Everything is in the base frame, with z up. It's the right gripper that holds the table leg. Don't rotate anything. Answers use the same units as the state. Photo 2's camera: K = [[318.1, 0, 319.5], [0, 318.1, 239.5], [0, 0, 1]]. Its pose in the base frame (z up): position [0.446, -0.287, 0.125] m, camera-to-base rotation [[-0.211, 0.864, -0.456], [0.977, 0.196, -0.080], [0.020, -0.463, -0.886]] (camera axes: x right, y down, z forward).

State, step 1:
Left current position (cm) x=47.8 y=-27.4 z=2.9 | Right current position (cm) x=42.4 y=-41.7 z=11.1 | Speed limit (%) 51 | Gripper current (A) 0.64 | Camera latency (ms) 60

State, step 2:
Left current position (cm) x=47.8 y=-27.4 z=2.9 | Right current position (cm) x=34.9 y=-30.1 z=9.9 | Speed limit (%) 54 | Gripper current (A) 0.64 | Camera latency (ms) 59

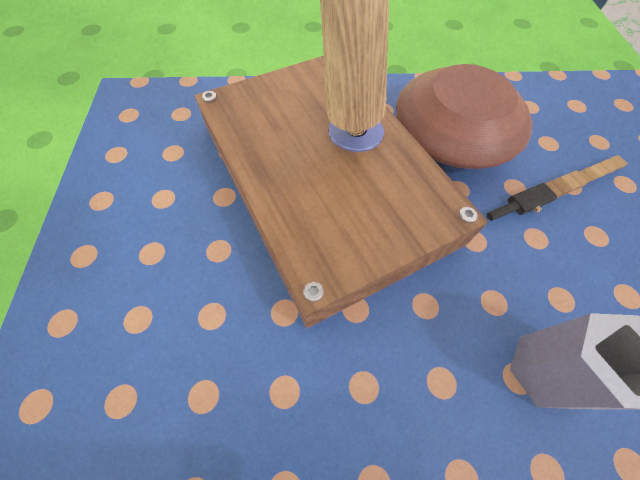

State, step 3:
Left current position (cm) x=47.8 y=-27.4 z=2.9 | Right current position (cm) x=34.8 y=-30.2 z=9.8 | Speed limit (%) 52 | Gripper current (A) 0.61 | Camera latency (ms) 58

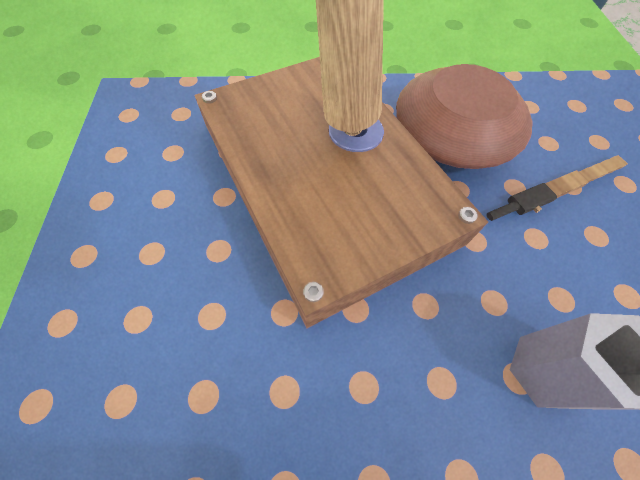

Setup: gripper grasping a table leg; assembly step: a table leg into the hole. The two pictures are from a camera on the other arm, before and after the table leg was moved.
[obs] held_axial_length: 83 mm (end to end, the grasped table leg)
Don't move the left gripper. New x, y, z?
x=47.8 y=-27.4 z=2.9
